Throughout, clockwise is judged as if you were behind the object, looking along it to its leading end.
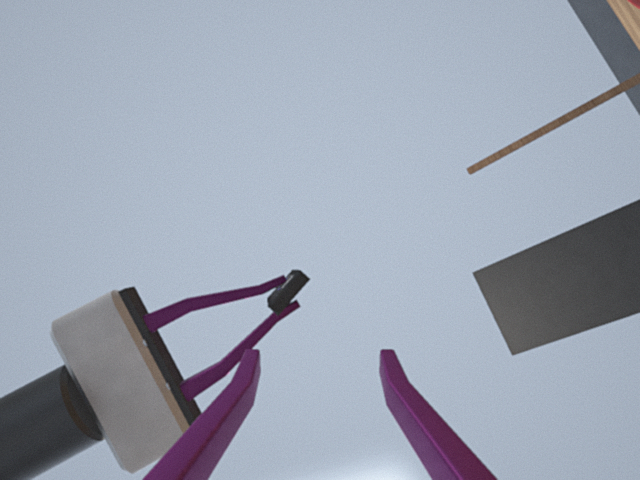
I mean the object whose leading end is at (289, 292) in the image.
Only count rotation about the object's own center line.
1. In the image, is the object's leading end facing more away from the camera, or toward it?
Toward
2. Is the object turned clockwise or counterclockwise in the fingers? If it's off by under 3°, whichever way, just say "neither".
Clockwise
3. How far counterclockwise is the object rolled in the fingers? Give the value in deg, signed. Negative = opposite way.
-20
